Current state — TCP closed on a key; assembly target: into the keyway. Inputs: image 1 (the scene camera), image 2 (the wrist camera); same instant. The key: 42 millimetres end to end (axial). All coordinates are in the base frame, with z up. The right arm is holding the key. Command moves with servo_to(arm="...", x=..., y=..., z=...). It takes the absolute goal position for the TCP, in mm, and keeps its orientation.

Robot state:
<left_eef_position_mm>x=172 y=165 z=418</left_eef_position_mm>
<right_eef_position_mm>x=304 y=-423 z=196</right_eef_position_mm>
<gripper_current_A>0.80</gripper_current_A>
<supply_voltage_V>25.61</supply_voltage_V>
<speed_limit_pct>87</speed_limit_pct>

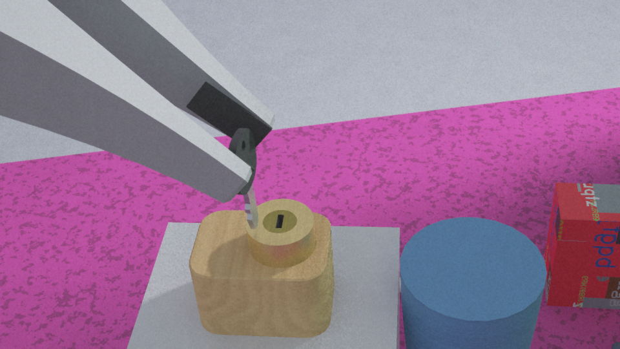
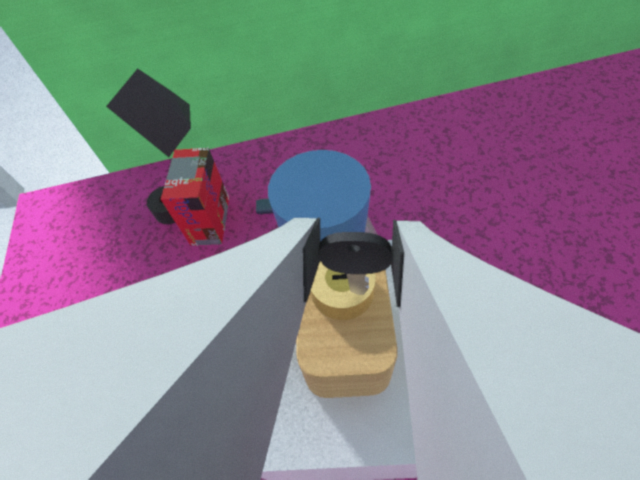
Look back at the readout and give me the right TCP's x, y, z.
x=304 y=-423 z=196
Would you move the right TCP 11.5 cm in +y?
servo_to(arm="right", x=304, y=-308, z=196)
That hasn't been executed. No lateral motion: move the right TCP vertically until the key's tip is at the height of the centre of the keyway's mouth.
servo_to(arm="right", x=304, y=-423, z=193)
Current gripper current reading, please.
0.80 A
